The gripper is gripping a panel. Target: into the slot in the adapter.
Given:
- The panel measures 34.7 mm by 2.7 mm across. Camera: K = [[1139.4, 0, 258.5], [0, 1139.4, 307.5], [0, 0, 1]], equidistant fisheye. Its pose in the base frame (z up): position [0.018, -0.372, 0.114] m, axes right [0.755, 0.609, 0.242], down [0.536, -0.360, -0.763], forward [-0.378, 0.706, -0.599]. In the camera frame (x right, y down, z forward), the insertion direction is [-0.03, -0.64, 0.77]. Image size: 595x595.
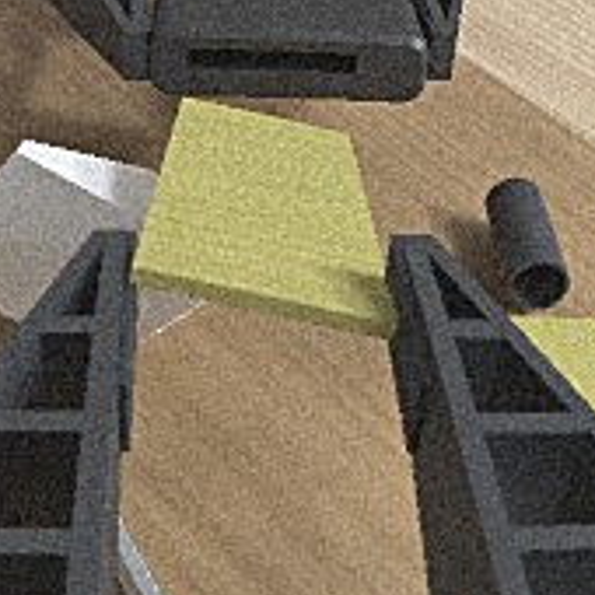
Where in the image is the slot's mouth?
(271, 60)
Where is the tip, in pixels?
(265, 121)
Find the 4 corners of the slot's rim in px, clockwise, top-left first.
(186, 48), (357, 54), (355, 74), (186, 68)
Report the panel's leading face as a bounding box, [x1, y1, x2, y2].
[180, 96, 348, 146]
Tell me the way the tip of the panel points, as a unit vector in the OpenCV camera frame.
[0.01, -0.40, 0.92]
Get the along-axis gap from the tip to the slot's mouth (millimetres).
18.6 mm
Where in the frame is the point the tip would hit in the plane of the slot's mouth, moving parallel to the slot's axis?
(262, 78)
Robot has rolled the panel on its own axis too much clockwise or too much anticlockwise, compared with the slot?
clockwise
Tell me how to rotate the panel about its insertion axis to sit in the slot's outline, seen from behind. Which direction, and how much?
Counterclockwise, 10 degrees
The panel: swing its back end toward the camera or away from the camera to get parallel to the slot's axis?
Away
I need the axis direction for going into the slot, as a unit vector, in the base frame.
[-0.66, 0.76, 0.02]
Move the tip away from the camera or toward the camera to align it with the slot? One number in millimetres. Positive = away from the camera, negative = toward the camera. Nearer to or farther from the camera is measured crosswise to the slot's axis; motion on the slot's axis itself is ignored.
-4.2
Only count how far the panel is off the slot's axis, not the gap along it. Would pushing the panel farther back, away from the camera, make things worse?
Yes
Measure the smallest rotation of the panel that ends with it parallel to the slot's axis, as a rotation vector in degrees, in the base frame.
[11, 10, 6]
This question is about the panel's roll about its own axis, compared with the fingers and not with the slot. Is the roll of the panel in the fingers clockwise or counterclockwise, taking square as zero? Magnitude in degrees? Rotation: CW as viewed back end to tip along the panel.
Clockwise, 11°
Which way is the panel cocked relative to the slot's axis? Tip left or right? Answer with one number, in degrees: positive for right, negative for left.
1
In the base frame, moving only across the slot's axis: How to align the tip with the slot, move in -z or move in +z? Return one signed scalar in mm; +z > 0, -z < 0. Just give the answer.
4.7
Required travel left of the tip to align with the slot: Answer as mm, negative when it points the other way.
-2.4
